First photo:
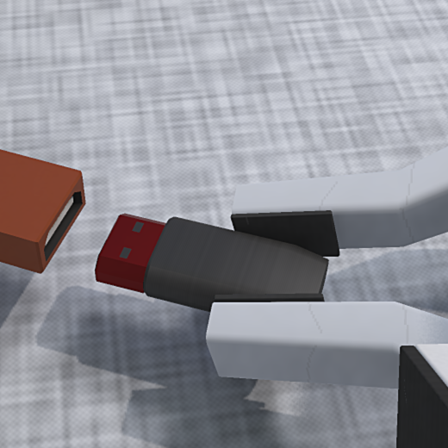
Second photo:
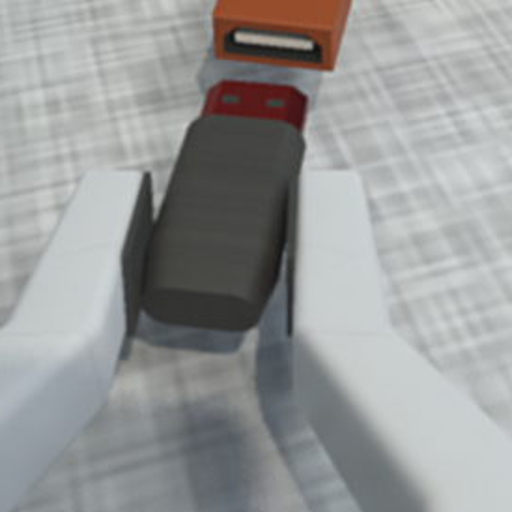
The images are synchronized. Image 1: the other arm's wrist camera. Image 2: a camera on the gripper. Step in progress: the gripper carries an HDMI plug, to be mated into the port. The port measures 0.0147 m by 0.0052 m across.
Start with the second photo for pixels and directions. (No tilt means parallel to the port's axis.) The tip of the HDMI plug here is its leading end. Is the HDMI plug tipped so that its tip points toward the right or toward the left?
Its tip points toward the left.
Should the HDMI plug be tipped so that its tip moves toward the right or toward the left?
Its tip should move toward the right.
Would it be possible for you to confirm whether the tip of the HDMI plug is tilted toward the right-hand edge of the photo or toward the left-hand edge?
It is tilted toward the left-hand edge.
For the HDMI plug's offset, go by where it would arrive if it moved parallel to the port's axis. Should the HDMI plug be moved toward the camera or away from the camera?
toward the camera
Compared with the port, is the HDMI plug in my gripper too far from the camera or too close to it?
It's too far from the camera.
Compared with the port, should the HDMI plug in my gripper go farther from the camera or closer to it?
It should go closer to the camera.
